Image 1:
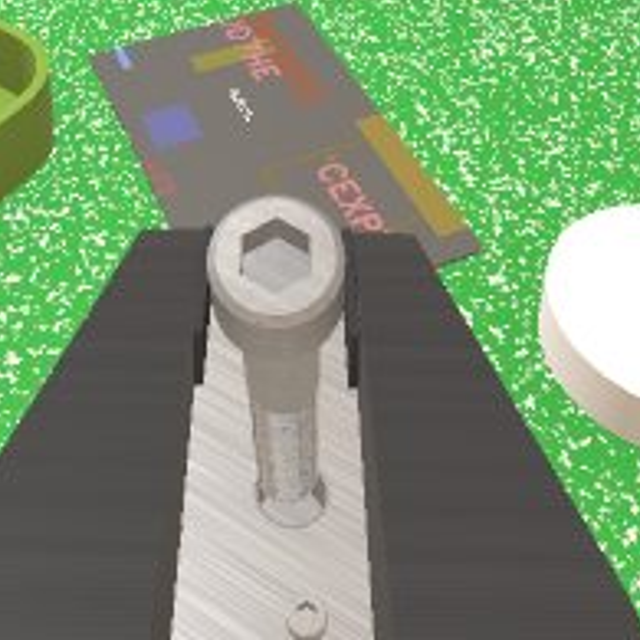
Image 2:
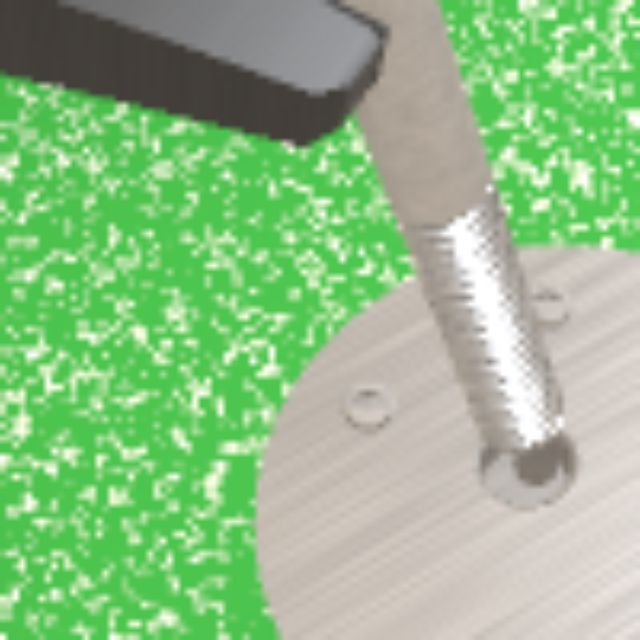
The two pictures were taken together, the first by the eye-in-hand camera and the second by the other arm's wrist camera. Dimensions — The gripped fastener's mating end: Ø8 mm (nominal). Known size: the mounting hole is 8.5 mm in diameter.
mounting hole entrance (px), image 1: (292, 489)
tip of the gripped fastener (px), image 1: (287, 468)
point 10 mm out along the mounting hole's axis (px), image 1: (294, 437)
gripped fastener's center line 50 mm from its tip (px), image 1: (277, 279)
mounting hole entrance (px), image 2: (525, 460)
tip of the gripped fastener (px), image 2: (521, 418)
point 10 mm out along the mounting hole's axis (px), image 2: (529, 406)
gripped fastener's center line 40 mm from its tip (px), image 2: (396, 61)
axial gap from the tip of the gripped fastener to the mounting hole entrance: 6 mm
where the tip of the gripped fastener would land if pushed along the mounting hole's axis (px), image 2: (519, 449)
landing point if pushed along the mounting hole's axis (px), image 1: (286, 497)
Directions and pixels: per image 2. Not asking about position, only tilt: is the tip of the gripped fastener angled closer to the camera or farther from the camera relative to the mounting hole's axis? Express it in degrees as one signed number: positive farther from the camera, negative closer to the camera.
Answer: -9
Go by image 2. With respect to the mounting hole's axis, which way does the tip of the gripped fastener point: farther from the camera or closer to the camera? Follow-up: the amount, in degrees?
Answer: closer, 9 deg
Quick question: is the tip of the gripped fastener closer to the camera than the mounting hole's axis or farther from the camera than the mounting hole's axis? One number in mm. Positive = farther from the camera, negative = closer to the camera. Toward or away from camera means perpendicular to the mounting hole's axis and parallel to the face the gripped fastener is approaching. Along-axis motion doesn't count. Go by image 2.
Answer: 1
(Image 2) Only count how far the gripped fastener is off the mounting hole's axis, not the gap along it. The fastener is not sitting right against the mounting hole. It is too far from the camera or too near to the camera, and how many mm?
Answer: Too far from the camera, by 1 mm.
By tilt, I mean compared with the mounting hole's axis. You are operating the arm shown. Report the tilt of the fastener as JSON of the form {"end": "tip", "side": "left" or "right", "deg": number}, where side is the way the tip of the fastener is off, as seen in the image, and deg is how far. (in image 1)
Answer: {"end": "tip", "side": "right", "deg": 2}
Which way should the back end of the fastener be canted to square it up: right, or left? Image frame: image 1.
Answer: It should be canted right.
